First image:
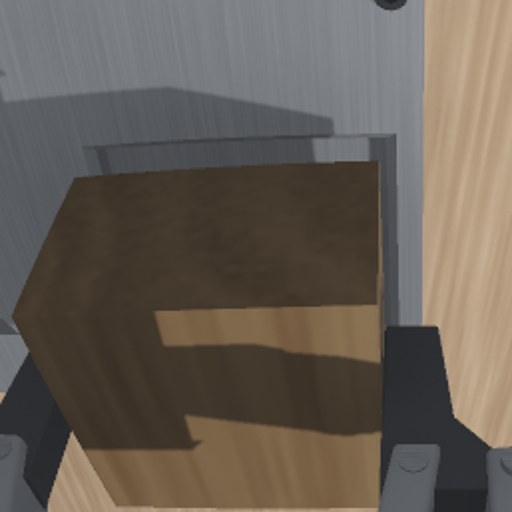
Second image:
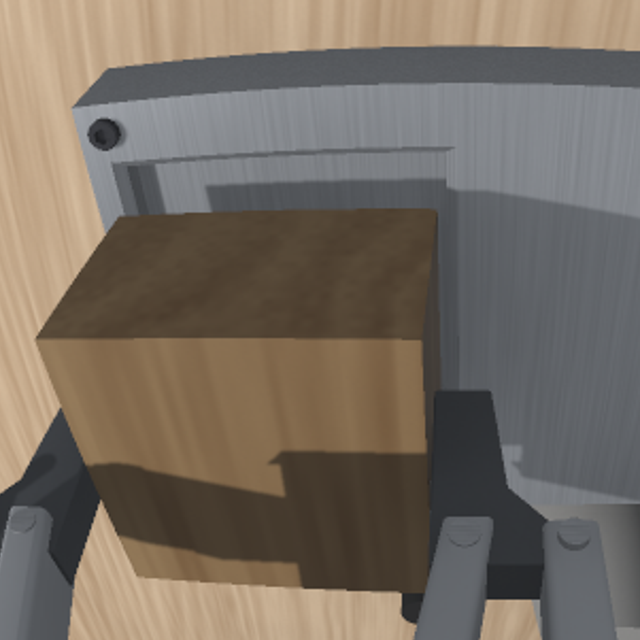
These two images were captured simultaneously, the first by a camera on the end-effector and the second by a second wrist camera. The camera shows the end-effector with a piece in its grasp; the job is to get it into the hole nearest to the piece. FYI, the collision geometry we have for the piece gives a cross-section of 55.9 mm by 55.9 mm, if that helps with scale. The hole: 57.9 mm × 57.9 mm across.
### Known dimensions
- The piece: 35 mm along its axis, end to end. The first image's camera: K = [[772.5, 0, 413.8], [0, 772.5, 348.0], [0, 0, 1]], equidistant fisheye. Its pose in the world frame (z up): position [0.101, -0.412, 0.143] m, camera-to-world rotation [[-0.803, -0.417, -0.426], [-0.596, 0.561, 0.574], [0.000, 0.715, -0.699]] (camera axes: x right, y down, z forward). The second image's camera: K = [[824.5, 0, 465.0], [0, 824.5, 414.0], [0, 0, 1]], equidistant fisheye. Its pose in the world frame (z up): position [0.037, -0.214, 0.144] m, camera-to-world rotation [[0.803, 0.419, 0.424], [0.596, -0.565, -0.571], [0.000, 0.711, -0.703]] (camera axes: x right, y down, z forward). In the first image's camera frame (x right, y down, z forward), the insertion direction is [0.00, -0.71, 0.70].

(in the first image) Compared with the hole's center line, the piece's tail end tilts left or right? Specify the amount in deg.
2° right

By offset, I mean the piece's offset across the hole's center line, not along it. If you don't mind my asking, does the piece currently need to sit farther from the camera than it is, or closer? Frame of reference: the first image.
farther

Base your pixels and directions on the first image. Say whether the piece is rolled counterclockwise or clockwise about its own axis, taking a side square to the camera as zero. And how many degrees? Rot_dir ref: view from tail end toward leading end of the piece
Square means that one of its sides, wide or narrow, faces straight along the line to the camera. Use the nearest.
16° counterclockwise

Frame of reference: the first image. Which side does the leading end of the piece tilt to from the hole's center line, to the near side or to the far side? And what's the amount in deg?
2° to the near side
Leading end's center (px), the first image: (243,281)
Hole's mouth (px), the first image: (252,264)
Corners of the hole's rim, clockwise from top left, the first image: (92,154), (385,142), (391,358), (154,358)
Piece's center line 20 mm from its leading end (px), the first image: (229,357)
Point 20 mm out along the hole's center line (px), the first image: (236,330)
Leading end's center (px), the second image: (290,342)
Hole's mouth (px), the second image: (297,294)
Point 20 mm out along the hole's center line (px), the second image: (280,363)
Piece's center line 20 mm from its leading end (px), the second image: (268,415)
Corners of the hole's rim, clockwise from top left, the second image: (123,171), (445,157), (449,401), (189,402)
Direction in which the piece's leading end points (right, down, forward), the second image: [0.03, -0.68, 0.74]
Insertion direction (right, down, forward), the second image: [0.00, -0.71, 0.70]
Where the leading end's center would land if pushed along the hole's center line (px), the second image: (298,309)
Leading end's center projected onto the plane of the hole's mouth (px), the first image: (250,250)

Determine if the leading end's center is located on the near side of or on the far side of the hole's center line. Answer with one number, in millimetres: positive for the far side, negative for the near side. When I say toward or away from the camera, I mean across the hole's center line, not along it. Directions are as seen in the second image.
3.5

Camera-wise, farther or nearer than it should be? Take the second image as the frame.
Farther
